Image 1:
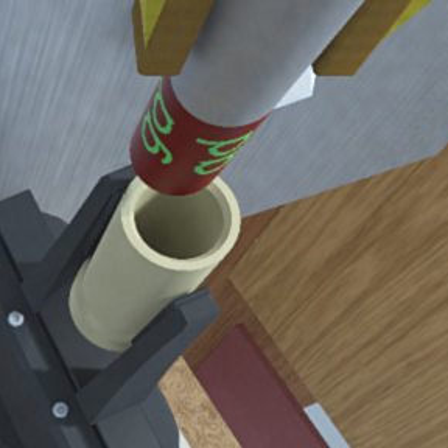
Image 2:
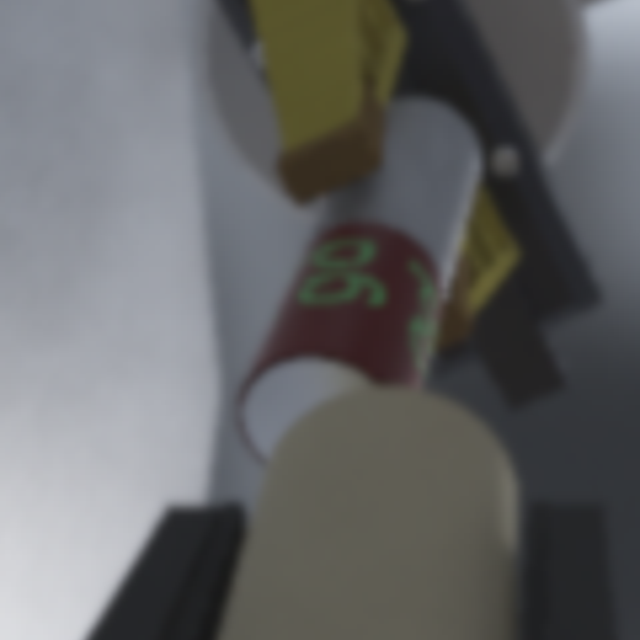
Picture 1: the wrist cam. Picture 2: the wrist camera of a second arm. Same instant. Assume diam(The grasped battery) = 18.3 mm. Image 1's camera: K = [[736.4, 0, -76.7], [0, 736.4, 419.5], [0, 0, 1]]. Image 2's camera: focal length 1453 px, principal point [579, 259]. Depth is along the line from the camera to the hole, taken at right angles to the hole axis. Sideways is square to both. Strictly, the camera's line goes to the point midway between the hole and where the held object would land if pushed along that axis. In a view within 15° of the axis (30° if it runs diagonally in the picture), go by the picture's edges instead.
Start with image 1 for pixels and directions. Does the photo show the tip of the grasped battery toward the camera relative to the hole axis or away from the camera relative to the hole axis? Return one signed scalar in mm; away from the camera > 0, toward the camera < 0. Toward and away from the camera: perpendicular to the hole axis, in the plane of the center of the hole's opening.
3.5
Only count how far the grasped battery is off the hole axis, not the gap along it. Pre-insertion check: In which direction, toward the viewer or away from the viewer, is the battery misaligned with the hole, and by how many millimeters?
Away from the viewer, 3.5 mm
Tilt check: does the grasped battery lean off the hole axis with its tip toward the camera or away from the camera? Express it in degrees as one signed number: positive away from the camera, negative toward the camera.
9
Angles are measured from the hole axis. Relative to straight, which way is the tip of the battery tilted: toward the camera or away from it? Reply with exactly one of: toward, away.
away
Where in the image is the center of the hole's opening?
[180, 215]
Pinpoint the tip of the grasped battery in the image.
[176, 151]
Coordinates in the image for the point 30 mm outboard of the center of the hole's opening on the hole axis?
[240, 127]
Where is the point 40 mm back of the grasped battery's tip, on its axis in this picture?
[258, 25]
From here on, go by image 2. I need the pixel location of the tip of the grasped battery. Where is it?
[320, 424]
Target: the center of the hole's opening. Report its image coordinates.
[389, 496]
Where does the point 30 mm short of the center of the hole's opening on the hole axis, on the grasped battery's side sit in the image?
[407, 354]
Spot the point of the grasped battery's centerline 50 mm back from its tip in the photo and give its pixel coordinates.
[399, 202]
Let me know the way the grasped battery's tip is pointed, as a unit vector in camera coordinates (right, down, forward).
[-0.06, 0.50, -0.86]
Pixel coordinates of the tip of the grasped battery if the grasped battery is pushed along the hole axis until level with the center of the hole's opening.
[305, 488]
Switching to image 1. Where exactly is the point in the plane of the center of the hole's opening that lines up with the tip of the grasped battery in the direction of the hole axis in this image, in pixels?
[157, 185]
